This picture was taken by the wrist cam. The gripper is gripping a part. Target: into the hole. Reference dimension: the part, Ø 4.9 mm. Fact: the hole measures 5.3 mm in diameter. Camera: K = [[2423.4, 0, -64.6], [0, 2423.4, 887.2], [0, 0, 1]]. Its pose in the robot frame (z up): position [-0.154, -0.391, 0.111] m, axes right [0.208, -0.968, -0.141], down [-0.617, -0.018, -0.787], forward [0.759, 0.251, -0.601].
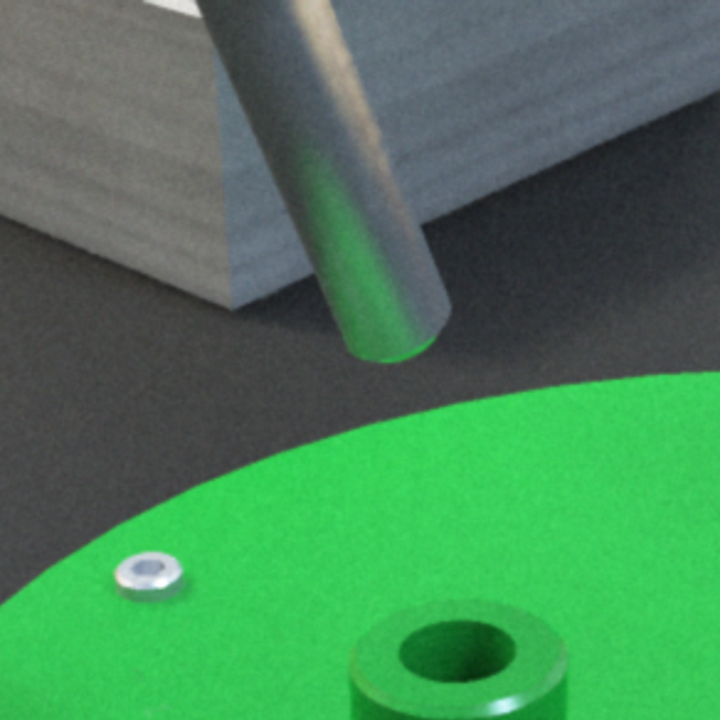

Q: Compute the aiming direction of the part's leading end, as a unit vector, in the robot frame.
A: [0.19, -0.29, -0.94]
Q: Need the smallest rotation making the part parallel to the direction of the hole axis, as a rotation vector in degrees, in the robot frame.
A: [17, 11, 0]
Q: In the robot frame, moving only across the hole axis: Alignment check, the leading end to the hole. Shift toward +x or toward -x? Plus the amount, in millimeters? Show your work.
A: Move to the right ≈ 2.1 mm, along [0.06, -1.00, 0.00]
Move further from the camera ≈ -9.0 mm, along [1.00, 0.06, 0.00]
x: 2.1 × 0.06 + -9.0 × 1.0 = -8.9 mm
Final answer: -x, 8.9 mm
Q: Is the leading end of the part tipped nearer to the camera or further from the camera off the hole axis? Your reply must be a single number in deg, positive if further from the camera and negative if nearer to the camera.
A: 10
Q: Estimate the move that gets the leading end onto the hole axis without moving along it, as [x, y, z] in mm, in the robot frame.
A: [-8.8, -2.6, 0.0]
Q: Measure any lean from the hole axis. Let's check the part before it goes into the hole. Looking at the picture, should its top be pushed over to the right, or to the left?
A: Right
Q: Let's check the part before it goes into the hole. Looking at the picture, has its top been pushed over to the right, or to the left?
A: Left
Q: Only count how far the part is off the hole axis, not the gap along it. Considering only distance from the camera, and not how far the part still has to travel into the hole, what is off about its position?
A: It is too far from the camera
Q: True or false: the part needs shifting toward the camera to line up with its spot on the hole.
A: True
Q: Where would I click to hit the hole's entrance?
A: (457, 651)
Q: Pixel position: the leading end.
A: (403, 337)
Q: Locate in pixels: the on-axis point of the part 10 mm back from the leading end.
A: (328, 158)
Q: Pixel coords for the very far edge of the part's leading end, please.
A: (401, 316)
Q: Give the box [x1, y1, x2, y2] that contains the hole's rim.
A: [398, 620, 516, 683]
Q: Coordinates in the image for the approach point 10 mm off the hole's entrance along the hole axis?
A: (454, 454)
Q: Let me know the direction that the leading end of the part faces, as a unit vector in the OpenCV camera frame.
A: [0.45, 0.63, 0.64]
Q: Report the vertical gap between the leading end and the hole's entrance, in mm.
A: 11.3 mm
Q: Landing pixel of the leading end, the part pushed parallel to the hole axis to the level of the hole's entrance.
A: (409, 552)
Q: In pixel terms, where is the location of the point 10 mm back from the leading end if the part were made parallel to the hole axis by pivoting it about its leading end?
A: (398, 123)
